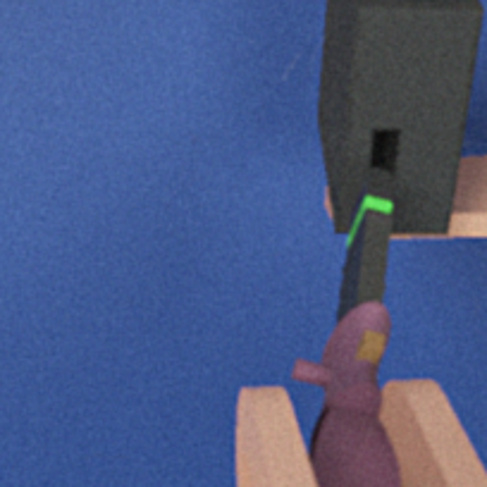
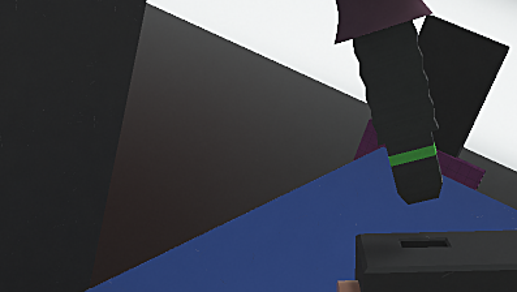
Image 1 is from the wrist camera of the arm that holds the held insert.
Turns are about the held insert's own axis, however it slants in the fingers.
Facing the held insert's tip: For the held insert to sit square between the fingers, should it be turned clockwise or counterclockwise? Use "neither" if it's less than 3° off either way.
clockwise
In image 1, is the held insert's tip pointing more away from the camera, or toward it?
away
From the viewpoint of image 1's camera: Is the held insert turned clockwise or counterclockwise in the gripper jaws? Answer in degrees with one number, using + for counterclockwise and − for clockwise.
-9
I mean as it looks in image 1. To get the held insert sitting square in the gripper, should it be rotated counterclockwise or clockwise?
counterclockwise
